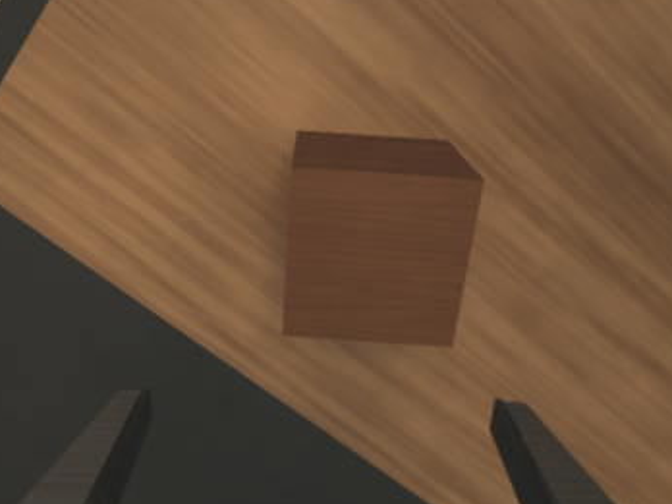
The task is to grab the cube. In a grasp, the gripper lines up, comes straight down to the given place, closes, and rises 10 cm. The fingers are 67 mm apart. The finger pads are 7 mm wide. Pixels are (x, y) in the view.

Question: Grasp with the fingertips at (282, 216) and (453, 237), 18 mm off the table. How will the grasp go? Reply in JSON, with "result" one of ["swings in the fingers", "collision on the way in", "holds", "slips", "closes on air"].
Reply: {"result": "holds"}
